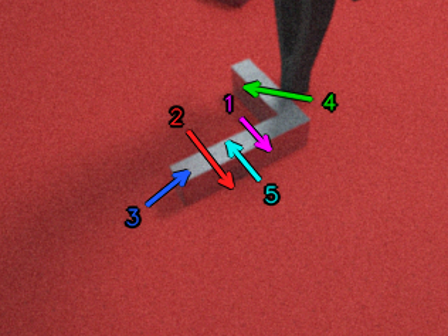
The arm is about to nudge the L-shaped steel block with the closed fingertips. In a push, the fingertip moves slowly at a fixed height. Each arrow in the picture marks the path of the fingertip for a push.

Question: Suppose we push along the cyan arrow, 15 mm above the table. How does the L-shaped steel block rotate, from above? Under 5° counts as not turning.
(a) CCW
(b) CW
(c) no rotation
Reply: b
